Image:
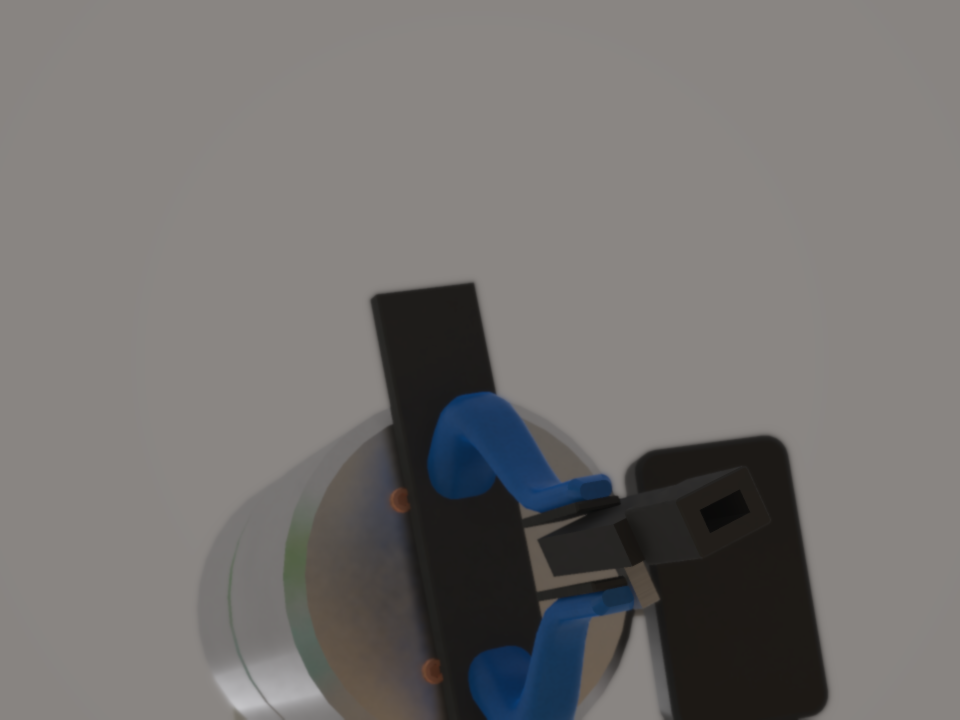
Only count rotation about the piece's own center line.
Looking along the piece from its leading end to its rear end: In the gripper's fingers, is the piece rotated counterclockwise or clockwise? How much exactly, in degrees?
counterclockwise, 15 degrees
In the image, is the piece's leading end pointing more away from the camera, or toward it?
toward
